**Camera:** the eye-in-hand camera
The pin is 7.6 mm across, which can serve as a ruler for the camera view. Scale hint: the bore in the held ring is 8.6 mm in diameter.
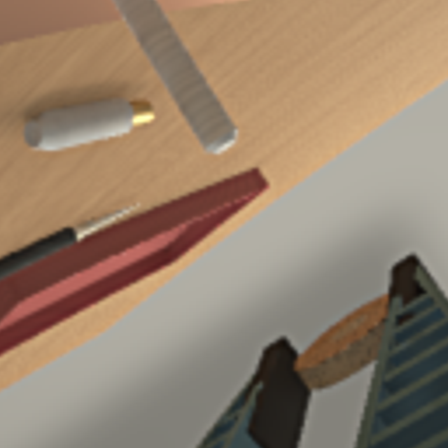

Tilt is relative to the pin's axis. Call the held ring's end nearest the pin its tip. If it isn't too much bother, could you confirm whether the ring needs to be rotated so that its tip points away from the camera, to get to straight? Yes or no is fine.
Yes
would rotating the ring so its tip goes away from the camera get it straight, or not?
yes
